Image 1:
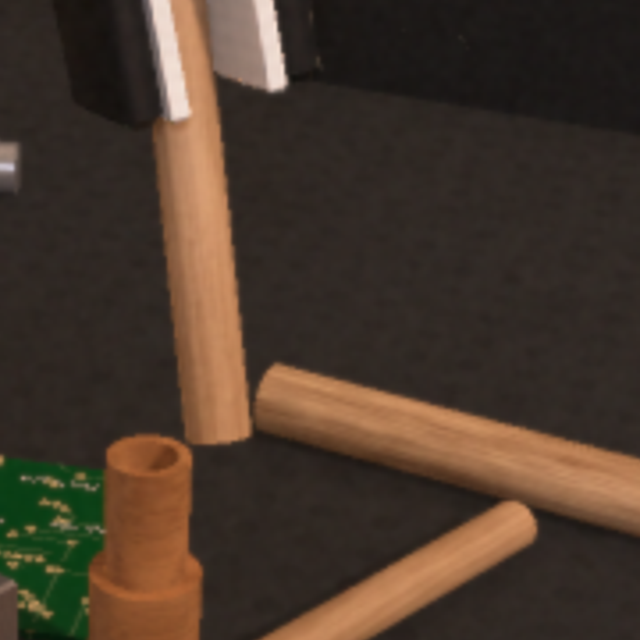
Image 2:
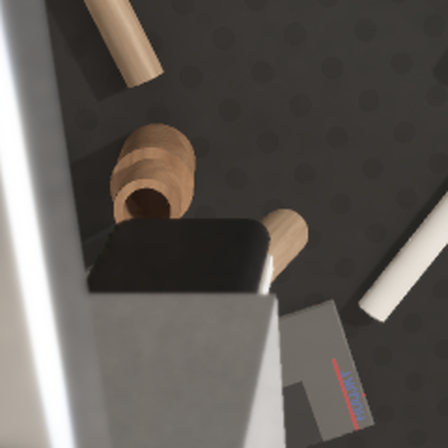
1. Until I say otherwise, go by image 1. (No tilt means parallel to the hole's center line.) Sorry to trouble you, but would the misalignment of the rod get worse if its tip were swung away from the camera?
No
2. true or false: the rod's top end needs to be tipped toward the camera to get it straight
true
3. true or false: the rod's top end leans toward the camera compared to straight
false
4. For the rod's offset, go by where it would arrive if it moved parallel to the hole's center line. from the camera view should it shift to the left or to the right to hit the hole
to the left
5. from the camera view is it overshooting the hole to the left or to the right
to the right
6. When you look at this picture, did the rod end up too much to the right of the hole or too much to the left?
right
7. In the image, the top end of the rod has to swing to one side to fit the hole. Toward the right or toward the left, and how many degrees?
Toward the right, 8°
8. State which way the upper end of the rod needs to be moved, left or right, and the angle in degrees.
Right, 8 degrees
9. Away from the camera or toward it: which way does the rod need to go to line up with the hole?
away
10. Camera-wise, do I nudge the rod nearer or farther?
farther
